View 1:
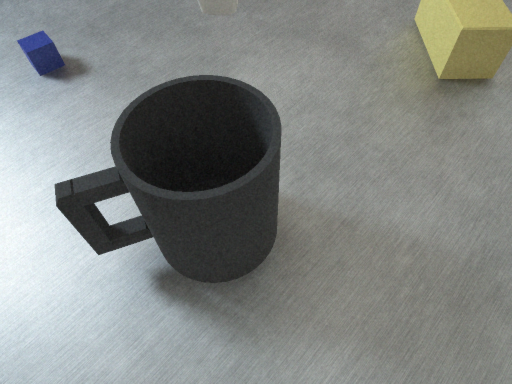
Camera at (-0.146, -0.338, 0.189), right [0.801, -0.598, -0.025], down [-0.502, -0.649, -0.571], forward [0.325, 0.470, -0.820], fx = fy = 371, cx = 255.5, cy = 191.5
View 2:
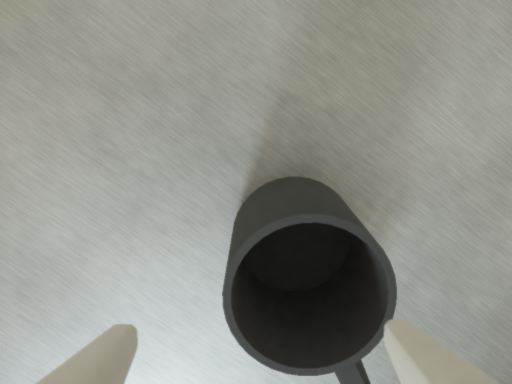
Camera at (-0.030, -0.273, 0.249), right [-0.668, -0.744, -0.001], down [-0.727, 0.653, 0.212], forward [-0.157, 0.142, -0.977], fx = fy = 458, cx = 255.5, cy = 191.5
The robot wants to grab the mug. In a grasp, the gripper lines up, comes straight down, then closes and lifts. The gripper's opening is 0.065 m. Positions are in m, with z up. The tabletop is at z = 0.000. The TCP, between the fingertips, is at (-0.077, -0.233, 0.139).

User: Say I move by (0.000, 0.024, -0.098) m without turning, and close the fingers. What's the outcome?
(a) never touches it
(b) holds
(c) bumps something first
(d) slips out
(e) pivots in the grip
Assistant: b
